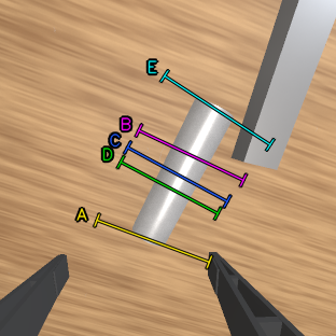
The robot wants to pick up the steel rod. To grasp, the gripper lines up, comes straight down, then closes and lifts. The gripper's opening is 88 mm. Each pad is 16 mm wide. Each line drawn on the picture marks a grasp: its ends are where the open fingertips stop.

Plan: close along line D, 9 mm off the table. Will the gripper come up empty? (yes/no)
no
